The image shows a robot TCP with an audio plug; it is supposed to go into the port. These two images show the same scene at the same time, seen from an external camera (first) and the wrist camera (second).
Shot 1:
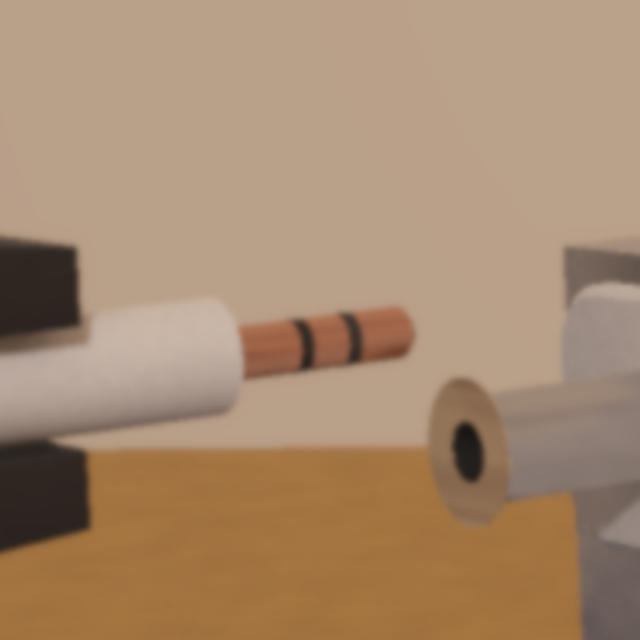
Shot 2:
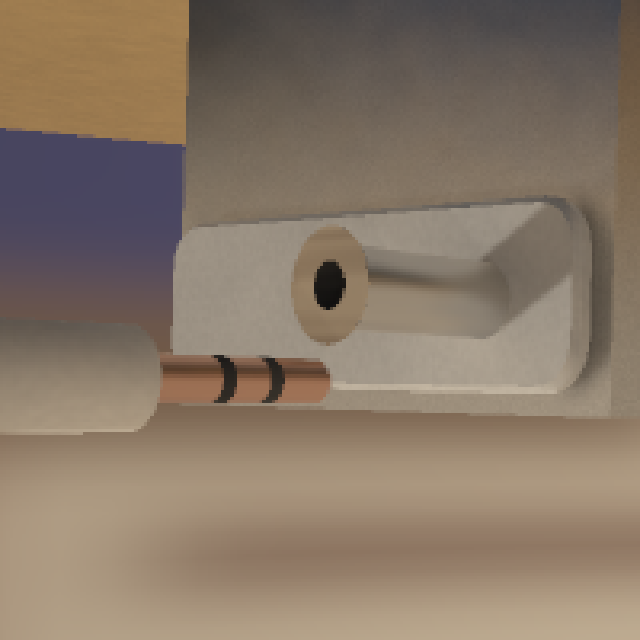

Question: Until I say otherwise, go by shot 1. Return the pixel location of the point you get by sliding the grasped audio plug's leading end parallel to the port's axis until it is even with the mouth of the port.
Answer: x=437, y=326
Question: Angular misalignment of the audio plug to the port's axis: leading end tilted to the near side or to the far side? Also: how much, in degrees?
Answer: 0.8° to the near side
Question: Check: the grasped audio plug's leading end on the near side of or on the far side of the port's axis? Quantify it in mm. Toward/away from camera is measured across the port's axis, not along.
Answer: 2 mm to the far side
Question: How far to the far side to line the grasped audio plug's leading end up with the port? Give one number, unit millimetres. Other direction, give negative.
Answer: -2
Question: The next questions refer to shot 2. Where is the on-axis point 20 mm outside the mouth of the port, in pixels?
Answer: x=48, y=257
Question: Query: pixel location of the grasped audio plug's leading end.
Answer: x=321, y=381
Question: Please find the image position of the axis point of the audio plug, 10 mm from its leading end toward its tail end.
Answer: x=189, y=379
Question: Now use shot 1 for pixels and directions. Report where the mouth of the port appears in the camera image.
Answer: x=468, y=452
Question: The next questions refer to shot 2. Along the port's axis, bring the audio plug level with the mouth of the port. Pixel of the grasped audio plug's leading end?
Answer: x=350, y=382
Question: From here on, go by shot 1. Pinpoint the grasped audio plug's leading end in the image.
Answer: x=405, y=331
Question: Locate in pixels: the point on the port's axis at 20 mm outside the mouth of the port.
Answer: x=196, y=497
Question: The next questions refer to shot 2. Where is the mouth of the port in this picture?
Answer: x=329, y=285
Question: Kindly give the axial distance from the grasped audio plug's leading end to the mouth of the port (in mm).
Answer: 2
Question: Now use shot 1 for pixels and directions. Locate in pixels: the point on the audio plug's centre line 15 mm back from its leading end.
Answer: x=200, y=358
